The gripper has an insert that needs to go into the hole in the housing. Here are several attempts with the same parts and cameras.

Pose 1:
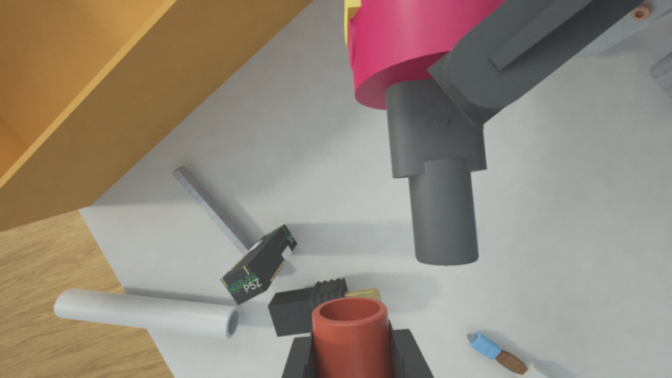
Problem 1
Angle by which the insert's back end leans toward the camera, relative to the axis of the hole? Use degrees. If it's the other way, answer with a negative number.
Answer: 1
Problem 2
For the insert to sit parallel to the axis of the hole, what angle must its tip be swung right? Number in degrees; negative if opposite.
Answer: 0
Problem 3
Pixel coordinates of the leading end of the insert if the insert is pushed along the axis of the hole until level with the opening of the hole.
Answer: [450, 301]

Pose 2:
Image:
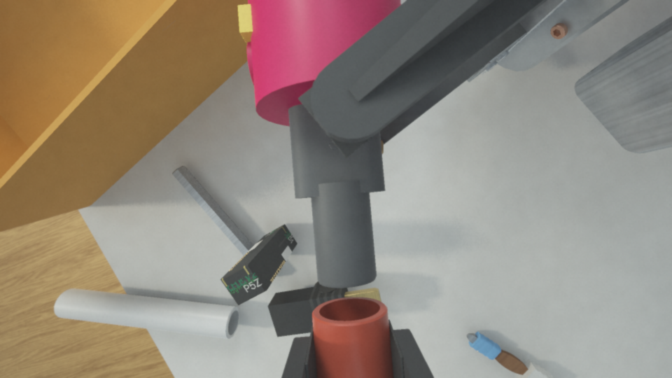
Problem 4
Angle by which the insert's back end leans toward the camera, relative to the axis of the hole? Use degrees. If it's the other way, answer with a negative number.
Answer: 0
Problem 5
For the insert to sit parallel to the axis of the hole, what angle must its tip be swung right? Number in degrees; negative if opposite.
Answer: 0
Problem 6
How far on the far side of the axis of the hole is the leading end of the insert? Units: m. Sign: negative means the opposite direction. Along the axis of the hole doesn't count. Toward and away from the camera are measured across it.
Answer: 0.000
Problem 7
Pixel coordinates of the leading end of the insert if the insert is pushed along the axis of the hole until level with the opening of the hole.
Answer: [349, 308]

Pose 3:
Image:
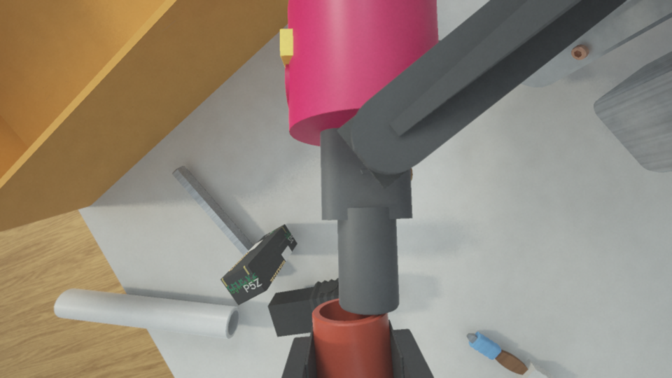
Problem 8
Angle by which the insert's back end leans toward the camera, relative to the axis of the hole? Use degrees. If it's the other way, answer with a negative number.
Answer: -2
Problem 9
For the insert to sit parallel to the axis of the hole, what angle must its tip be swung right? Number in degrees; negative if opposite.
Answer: 3
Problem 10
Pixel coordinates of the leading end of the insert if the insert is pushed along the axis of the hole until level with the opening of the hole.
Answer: [369, 307]

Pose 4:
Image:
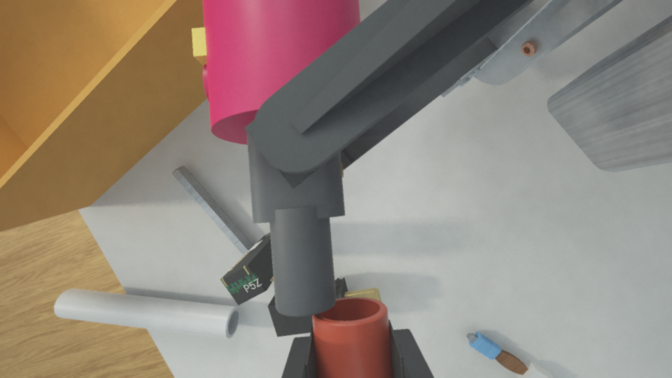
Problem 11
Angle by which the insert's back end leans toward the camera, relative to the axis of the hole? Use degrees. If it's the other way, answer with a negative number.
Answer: 0
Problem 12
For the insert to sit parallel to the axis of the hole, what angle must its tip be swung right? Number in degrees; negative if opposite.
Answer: 0
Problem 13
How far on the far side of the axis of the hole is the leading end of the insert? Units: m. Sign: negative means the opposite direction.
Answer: 0.000
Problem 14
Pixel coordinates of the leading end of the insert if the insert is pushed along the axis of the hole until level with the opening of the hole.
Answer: [307, 313]

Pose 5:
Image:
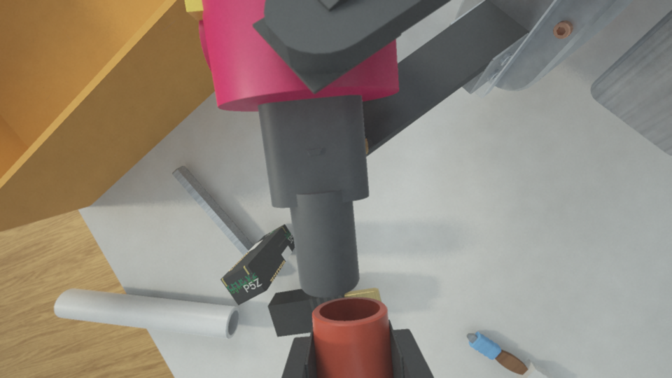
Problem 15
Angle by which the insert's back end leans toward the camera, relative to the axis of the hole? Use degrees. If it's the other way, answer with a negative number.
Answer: 14
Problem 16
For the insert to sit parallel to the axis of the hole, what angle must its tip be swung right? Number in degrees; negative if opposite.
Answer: -1
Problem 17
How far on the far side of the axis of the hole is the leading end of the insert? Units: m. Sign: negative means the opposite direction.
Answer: 0.000
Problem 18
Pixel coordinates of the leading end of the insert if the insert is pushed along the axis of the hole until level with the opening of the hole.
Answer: [332, 310]

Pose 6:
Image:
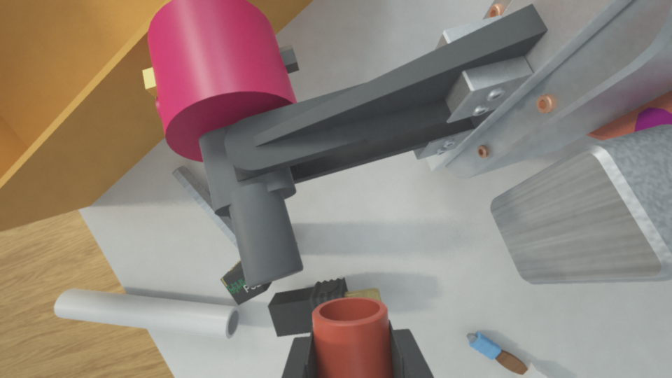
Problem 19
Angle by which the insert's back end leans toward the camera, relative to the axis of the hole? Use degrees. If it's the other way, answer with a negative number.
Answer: -15
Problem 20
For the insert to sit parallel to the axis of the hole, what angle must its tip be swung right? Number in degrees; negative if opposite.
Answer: -12
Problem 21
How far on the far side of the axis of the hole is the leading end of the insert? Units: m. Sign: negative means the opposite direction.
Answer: 0.004
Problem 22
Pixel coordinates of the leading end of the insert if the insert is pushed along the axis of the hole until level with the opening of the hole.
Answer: [278, 311]

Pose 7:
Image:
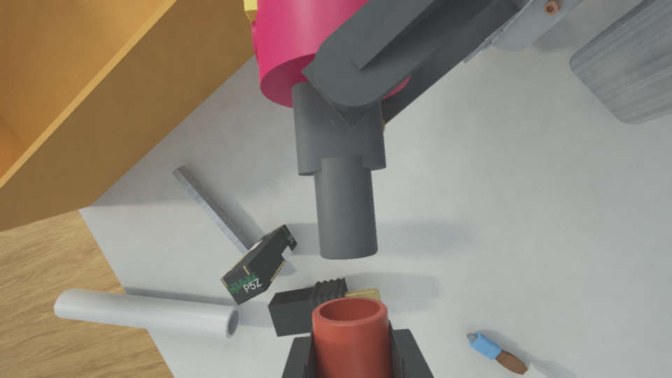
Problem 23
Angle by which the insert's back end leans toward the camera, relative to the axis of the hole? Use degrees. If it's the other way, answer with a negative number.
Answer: 0
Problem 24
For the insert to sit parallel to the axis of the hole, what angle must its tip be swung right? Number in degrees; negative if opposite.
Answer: 0
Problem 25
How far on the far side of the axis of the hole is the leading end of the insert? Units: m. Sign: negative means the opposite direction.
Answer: 0.002
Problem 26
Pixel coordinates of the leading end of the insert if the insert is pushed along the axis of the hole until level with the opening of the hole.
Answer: [353, 306]

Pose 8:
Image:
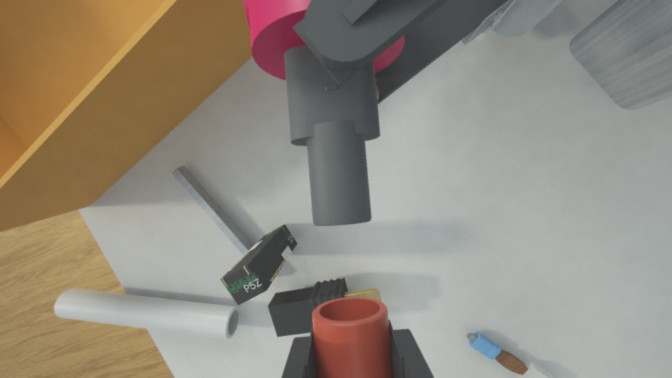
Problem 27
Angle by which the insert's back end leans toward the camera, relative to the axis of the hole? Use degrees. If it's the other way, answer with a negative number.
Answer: 0
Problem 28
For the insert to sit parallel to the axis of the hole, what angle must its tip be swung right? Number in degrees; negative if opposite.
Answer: 0
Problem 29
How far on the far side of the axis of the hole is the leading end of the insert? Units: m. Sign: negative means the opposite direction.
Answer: 0.000
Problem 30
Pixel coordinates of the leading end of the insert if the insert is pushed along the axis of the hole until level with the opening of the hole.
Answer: [349, 308]
